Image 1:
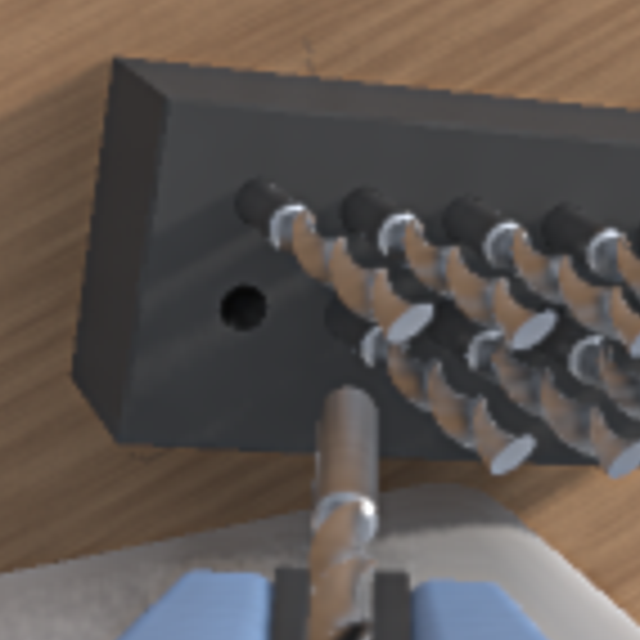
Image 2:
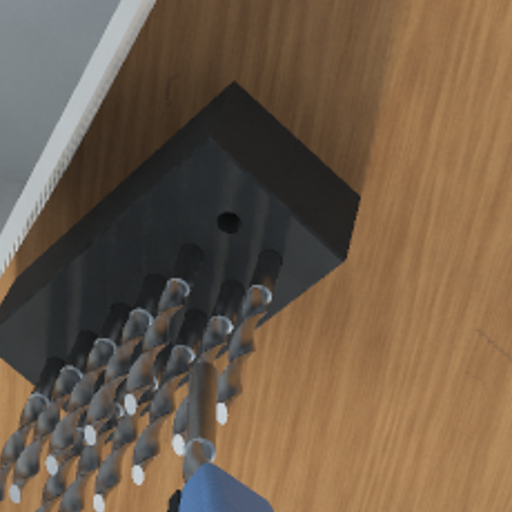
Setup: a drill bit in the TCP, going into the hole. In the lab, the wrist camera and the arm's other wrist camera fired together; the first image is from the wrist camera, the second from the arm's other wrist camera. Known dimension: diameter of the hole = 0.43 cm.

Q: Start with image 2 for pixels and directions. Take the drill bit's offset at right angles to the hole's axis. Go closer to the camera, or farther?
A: Farther.
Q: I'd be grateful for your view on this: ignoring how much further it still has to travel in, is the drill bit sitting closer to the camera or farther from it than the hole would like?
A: closer
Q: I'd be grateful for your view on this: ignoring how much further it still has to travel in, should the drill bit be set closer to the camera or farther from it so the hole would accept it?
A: farther
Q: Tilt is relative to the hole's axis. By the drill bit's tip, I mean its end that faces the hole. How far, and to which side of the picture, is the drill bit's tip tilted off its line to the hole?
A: 6° to the left
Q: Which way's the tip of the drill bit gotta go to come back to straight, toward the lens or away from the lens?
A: Toward
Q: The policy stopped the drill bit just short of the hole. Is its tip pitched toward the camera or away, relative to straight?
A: Its tip is pitched away from the camera.
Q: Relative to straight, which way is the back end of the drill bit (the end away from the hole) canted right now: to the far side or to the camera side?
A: Camera side
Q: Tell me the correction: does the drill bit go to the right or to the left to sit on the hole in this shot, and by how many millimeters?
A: To the left, 4.3 millimeters
